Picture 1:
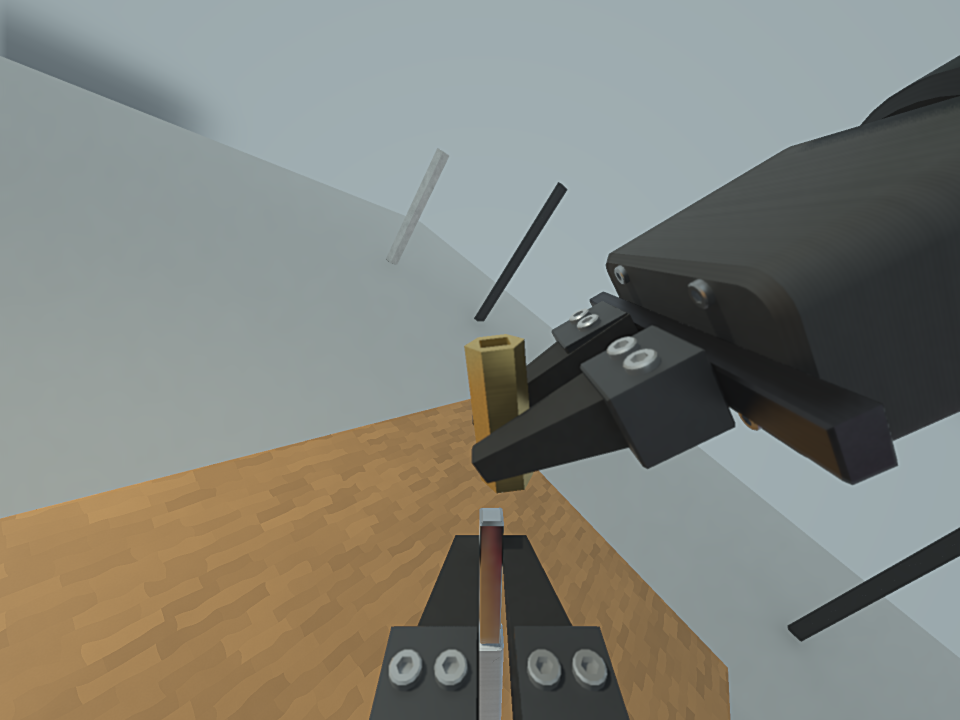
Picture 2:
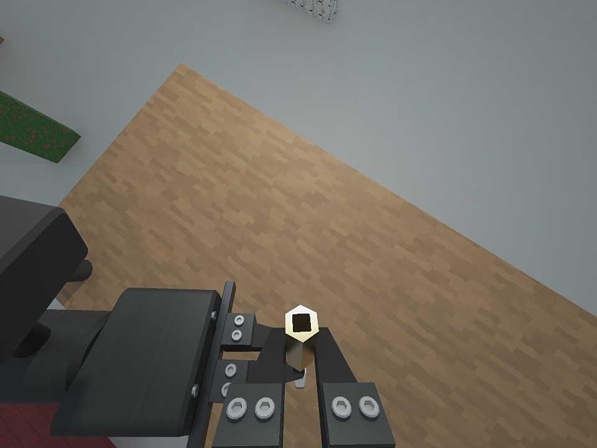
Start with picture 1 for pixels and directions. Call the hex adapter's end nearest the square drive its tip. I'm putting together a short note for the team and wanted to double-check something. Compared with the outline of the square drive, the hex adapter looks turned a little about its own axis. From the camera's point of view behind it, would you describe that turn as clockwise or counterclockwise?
Counterclockwise
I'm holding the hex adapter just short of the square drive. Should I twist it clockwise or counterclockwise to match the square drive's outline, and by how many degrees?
Clockwise, 3 degrees.
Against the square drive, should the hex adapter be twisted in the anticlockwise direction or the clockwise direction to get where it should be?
clockwise
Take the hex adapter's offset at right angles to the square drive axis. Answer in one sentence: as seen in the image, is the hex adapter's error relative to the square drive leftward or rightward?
Its error is rightward.
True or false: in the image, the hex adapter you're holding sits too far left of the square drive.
False
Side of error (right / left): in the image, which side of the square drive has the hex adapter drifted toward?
Right
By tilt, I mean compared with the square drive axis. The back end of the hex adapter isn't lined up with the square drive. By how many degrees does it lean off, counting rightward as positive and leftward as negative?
-6°
